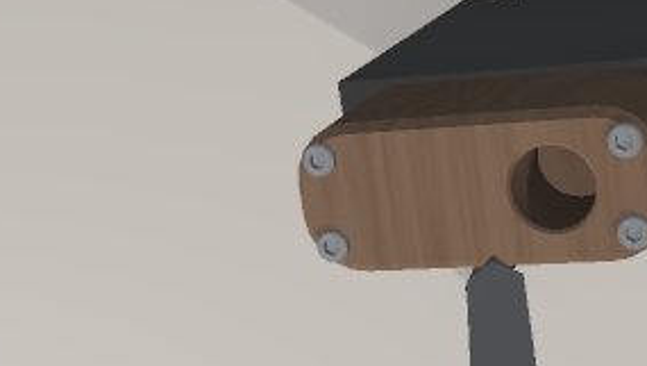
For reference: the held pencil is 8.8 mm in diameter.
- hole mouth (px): (552, 188)
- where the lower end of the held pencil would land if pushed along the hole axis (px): (553, 183)
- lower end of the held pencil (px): (493, 258)
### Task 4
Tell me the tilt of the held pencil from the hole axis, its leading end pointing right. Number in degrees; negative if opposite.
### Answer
-16
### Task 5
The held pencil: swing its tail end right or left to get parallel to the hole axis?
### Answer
left
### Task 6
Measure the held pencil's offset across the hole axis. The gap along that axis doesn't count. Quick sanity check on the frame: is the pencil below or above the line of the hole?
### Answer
Above
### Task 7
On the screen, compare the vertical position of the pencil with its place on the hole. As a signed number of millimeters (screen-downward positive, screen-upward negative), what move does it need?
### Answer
+0.8 mm
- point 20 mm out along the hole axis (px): (523, 225)
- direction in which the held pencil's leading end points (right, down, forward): [0.00, -0.32, 0.95]
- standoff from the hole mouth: 38.3 mm
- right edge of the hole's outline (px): (595, 192)
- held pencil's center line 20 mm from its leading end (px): (498, 309)
